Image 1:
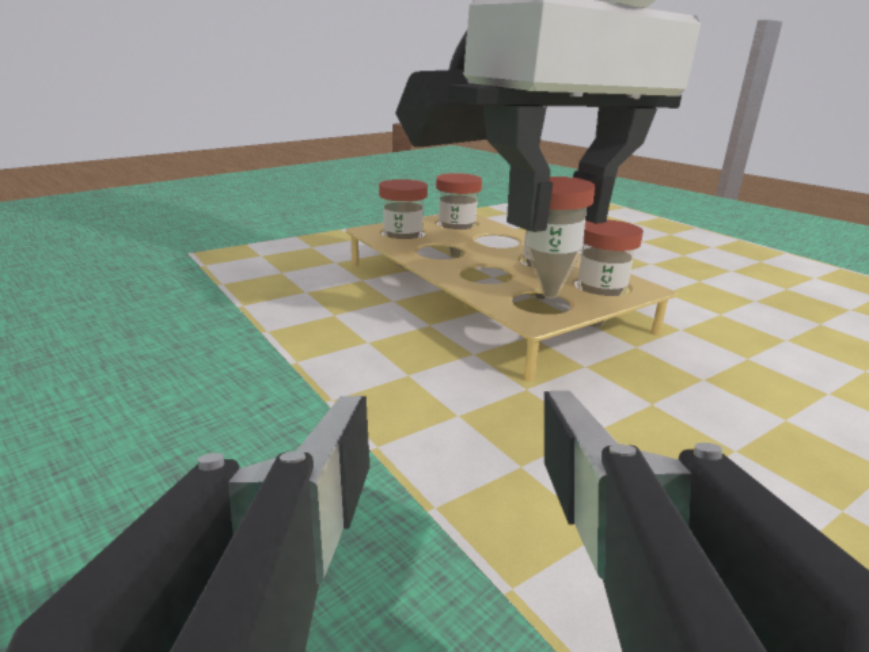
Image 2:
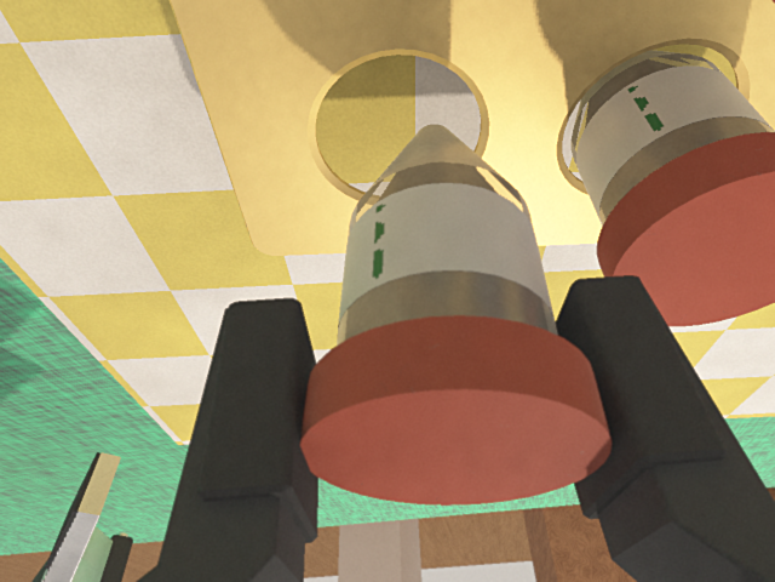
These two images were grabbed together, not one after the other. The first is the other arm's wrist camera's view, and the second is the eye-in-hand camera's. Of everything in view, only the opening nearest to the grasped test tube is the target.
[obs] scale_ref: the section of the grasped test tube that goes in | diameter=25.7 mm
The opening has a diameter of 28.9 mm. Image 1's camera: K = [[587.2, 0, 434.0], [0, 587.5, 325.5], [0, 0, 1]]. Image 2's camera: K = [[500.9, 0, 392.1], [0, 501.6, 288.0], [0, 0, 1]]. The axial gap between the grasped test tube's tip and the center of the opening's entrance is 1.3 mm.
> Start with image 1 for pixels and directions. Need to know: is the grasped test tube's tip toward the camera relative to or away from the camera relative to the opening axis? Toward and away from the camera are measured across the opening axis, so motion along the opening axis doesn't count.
away
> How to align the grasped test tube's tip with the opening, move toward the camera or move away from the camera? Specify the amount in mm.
toward, 5 mm
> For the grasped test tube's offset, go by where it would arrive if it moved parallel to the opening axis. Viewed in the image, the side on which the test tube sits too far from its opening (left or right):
Right
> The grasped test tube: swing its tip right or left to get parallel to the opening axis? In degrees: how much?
left, 2°
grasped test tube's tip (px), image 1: (550,295)
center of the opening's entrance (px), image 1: (541,301)
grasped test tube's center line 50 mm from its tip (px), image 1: (558,196)
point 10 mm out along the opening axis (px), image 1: (543,282)
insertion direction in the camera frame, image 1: [-0.03, 0.90, 0.44]
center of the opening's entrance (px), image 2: (398,139)
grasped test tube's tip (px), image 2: (433,140)
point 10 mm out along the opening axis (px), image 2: (401,176)
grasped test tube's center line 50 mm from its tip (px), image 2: (448,412)
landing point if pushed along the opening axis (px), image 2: (432,136)
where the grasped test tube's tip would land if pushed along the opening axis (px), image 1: (549,298)
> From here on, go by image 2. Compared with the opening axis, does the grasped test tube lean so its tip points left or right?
right
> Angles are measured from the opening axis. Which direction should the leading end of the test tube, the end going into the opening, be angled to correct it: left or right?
left
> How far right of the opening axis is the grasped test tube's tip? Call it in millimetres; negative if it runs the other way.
6
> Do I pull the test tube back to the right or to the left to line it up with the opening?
left
